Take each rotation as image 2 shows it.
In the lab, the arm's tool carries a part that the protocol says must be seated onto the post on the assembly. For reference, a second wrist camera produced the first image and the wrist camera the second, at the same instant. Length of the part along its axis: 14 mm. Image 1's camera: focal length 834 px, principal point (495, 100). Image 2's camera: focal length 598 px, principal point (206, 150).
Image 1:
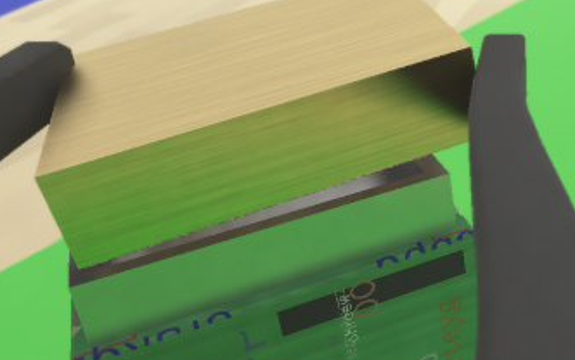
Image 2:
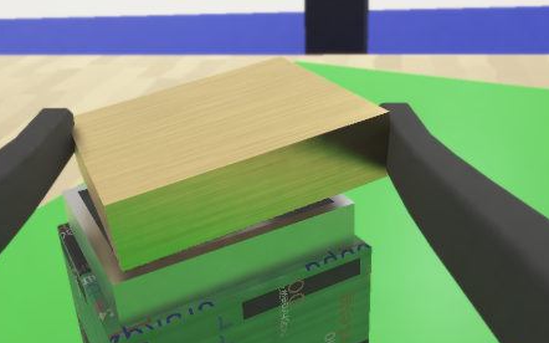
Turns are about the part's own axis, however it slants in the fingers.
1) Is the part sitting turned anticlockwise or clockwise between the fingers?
anticlockwise

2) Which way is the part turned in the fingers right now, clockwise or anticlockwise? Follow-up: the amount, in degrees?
24° anticlockwise

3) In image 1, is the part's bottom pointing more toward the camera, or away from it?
away
